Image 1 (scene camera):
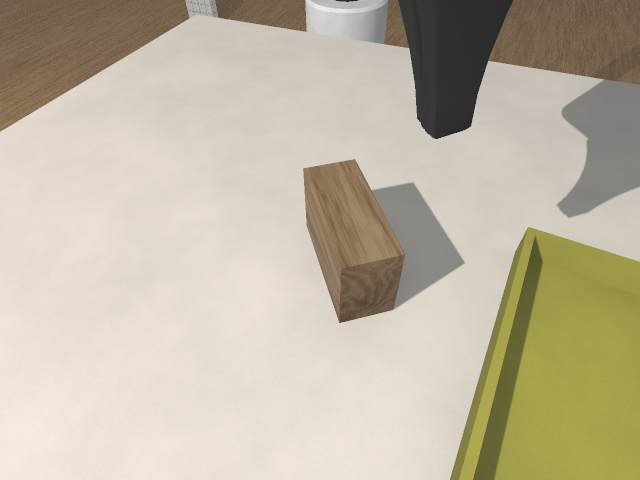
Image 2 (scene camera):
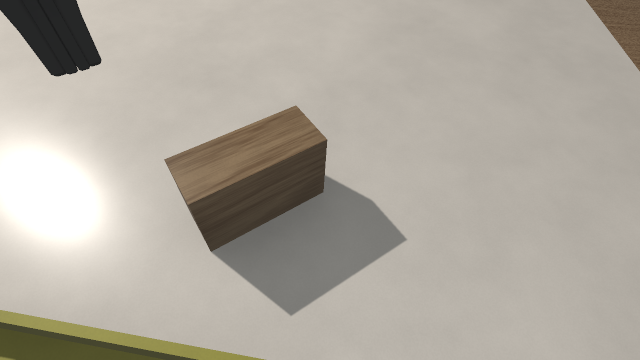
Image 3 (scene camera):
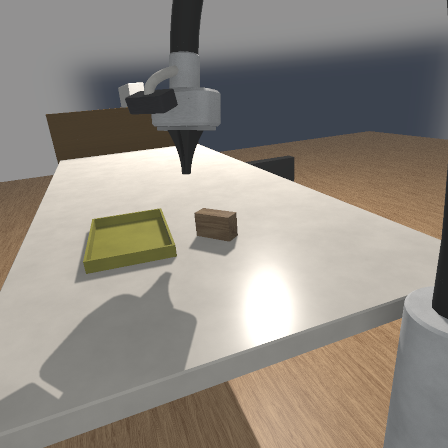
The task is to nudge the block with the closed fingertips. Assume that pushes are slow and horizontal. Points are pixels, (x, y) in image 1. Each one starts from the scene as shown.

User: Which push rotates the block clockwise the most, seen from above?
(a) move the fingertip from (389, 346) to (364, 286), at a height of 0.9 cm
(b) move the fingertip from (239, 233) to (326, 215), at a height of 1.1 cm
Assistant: (b)

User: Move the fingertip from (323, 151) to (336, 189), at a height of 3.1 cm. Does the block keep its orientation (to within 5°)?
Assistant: Yes.

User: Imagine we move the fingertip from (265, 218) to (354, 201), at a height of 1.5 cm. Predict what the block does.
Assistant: It slides, and turns clockwise by about 40° (seen from above).

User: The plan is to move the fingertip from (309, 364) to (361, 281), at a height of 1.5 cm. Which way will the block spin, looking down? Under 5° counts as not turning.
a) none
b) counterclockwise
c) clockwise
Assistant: b

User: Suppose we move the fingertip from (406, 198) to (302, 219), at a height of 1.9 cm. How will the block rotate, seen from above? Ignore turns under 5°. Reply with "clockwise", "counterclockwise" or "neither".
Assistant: counterclockwise

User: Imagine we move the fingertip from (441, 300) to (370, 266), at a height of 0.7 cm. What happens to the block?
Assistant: It slides, and turns clockwise by about 25° (seen from above).

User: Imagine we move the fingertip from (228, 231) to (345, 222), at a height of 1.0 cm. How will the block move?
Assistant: It slides, and turns clockwise by about 30° (seen from above).

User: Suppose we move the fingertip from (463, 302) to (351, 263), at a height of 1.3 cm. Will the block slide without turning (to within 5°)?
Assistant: No

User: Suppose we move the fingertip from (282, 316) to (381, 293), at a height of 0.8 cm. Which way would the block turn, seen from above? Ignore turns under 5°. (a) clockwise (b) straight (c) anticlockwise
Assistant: c

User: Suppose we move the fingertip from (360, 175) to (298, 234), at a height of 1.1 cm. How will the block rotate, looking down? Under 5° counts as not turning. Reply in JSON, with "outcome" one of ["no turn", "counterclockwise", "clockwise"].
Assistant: {"outcome": "counterclockwise"}

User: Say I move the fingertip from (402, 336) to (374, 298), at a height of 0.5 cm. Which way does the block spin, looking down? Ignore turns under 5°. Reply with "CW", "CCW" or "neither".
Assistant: neither

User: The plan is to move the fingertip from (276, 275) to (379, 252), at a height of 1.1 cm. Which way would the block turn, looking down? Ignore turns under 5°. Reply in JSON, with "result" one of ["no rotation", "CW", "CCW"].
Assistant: {"result": "CCW"}
